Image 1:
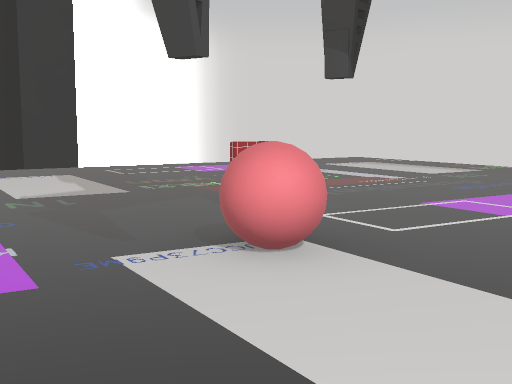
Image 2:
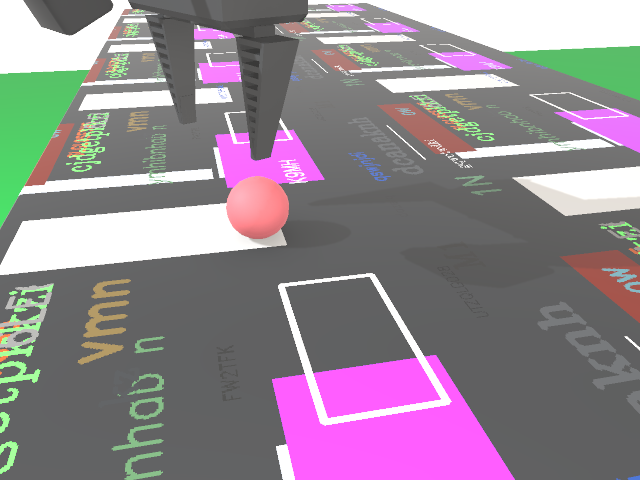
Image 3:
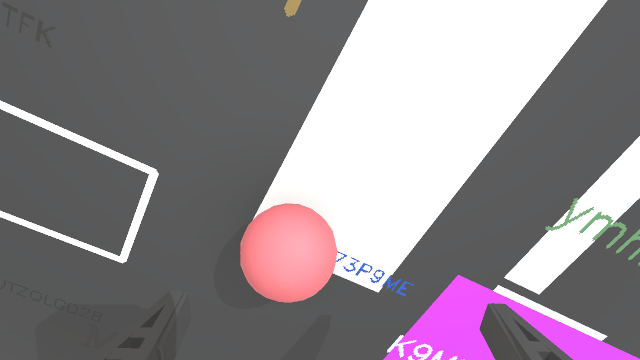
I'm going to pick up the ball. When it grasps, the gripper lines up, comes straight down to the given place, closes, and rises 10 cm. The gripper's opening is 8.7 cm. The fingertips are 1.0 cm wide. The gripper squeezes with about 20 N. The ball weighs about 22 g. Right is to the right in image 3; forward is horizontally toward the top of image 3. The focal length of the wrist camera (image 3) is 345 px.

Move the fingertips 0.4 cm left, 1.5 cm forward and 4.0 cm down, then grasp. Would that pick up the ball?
No

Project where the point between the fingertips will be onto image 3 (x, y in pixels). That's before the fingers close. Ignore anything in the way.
[323, 201]

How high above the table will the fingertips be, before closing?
2.6 cm

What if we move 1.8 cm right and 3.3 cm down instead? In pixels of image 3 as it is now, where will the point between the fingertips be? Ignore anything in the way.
[380, 244]

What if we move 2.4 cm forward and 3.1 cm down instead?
[335, 191]

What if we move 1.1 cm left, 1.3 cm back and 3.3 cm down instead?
[305, 272]

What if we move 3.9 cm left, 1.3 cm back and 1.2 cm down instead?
[222, 312]

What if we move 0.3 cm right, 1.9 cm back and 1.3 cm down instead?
[342, 321]

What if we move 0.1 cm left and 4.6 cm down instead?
[329, 226]

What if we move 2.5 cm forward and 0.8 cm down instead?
[338, 224]

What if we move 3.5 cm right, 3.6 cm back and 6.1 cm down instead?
[400, 270]
